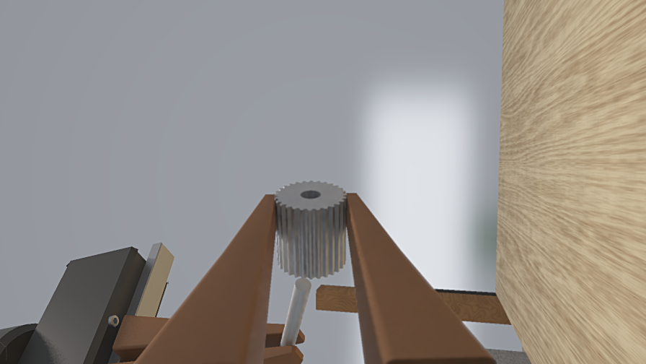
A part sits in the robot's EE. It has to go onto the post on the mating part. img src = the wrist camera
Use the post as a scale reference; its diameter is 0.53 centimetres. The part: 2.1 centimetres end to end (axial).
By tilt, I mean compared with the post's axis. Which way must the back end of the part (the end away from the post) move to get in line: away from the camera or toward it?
Toward it
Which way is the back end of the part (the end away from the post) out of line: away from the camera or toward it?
Away from the camera
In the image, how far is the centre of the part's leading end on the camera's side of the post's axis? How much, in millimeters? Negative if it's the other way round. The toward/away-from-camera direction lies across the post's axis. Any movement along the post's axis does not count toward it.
1.9
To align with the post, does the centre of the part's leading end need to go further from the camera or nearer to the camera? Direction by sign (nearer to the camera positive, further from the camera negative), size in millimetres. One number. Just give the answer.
-1.9
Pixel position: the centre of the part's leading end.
(311, 260)
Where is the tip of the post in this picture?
(303, 284)
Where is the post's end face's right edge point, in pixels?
(311, 286)
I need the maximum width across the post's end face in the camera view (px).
17
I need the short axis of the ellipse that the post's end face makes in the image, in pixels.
14
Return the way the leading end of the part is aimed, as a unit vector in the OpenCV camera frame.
[0.01, 0.92, 0.39]
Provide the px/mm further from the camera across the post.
2.6
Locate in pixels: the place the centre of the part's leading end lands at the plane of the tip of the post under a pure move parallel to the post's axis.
(303, 289)
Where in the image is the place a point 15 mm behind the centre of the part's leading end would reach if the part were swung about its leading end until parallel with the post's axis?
(320, 227)
